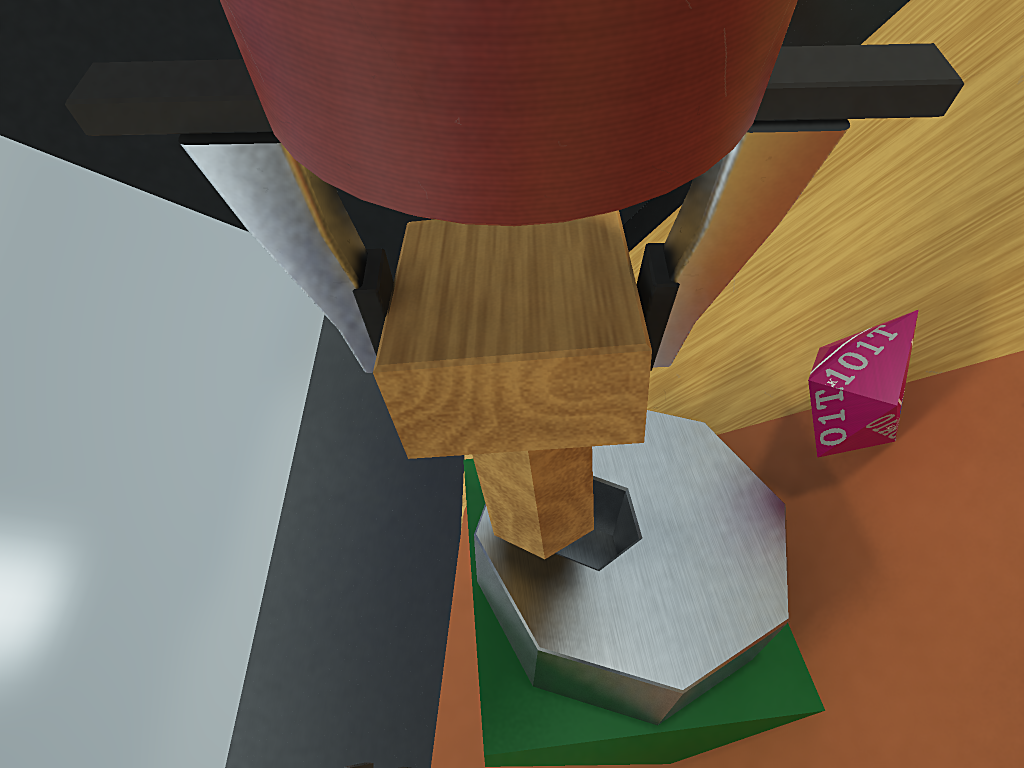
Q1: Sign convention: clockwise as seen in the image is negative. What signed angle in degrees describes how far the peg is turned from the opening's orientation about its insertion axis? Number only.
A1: -7

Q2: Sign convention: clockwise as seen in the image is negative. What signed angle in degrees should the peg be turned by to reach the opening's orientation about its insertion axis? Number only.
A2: 7

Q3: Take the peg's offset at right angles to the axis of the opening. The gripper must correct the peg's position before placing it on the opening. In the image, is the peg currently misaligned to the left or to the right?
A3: To the left

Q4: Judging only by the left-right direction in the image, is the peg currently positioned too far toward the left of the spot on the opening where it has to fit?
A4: Yes

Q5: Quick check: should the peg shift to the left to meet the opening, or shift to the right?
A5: It should shift to the right.

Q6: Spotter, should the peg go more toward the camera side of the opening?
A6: No

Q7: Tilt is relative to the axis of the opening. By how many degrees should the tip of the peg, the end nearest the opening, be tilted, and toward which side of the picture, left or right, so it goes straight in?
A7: 7° to the left
